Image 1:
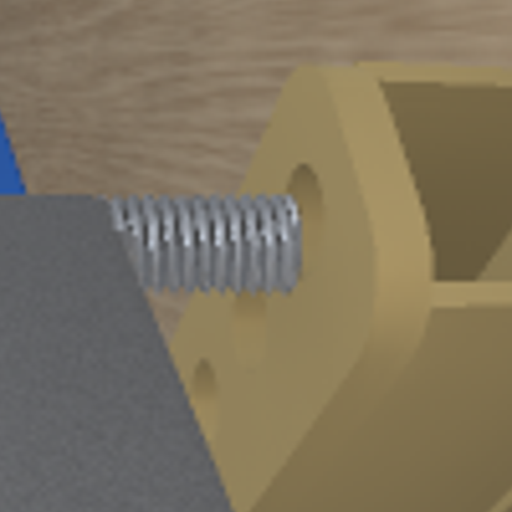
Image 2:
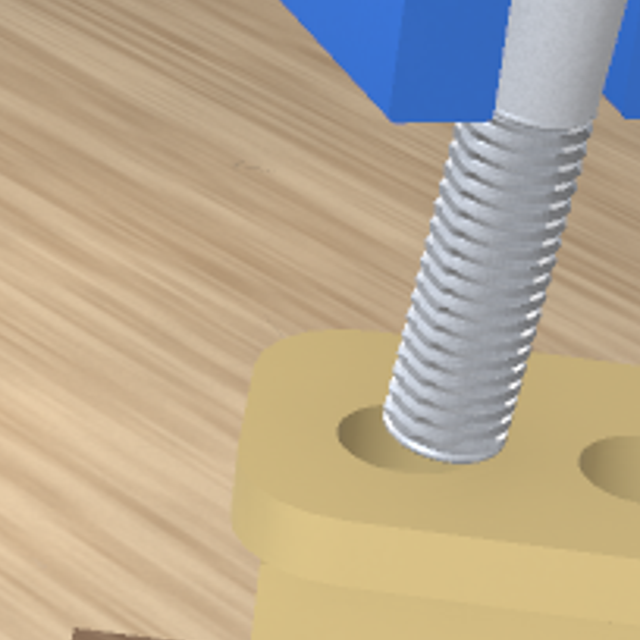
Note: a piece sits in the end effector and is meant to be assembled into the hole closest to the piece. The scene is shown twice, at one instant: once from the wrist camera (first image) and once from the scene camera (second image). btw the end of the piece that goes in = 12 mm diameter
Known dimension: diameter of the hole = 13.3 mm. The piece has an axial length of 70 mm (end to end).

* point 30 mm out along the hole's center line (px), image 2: (449, 140)
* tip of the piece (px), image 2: (443, 430)
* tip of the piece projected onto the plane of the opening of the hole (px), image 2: (442, 438)
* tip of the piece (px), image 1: (290, 243)

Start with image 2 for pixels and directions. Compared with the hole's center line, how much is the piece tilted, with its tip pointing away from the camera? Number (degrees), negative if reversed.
4

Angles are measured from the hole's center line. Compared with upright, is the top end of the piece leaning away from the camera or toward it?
toward
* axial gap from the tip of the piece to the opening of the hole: 1 mm
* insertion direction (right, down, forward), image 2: [-0.11, 0.90, 0.43]
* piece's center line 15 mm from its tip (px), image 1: (166, 244)
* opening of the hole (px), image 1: (302, 221)

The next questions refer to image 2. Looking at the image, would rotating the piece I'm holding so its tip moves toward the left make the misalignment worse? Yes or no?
Yes

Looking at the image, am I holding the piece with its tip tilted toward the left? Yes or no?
Yes
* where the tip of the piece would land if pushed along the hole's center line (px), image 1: (296, 243)
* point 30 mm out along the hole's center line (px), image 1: (53, 219)
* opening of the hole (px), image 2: (408, 438)

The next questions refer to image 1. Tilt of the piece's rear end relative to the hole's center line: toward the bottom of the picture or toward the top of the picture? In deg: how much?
0 degrees
